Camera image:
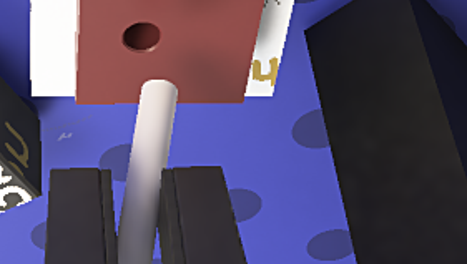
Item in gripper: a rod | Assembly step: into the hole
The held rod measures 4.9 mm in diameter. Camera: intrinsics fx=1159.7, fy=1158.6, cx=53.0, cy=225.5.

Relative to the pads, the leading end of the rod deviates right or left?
right

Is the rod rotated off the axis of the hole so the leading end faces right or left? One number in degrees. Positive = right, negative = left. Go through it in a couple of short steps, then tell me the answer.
Leading end at [159, 90]
20 mm back along its center line: [139, 214]
If it were straight, that would be at [171, 203]
The difference has a component of 33.2 px left
At about 7.95 px/mm, that's 33.2 / 7.95 = 4.2 mm
Its rear end leans asin(4.2 / 20) = 12° that way, so its leading end points right
=> 12

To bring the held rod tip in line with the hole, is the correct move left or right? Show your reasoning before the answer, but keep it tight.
Leading end at [159, 90], hole at [142, 37]
Gap along the axis ≈ 10.2 mm
Pushed straight in, it lands at [154, 39]
Its miss has a component of 11.8 px right
Scale that way ≈ 7.11 px/mm
Offset = 11.8 / 7.11 = 1.7 mm
=> left

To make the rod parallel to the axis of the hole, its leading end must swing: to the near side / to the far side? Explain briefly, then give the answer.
If it were straight, the rod would be seen about 45° from end-on
It's seen about 52° from end-on
Its rear end leans 52 - 45 = 7° to the far side, so its leading end points to the near side
=> far side

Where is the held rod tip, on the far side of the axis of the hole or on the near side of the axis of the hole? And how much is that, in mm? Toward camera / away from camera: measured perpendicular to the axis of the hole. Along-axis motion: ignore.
far side, 0.6 mm
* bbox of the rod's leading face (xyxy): [142, 79, 177, 101]
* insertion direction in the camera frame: [-0.02, -0.78, 0.63]
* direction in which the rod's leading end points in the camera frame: [0.17, -0.85, 0.50]
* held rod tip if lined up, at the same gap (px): [147, 88]
